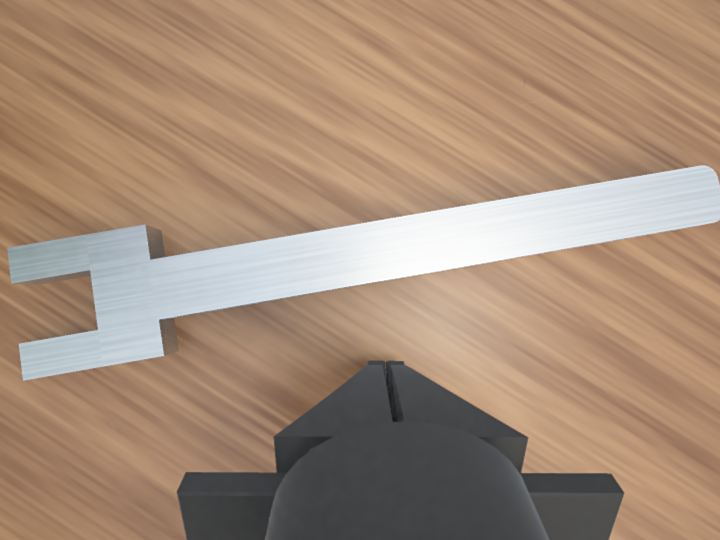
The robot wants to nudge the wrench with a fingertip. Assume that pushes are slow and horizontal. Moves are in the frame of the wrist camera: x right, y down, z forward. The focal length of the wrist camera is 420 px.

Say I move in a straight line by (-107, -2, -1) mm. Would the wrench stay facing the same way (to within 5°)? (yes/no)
yes
